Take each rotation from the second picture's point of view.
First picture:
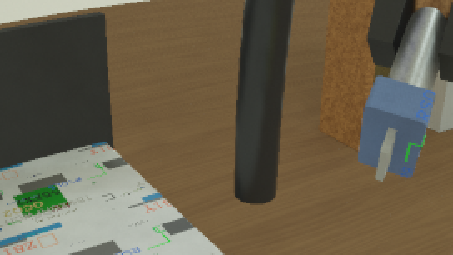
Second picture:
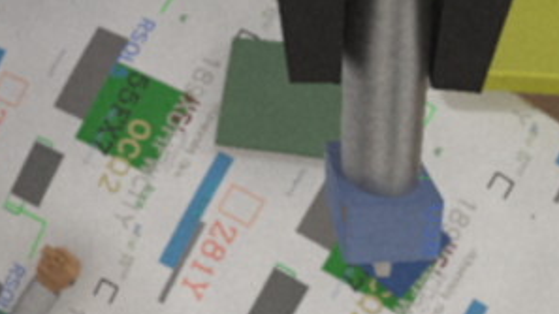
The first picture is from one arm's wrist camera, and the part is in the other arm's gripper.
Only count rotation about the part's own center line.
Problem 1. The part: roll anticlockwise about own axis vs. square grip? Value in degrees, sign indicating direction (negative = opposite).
8

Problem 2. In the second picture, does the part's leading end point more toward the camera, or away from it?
away
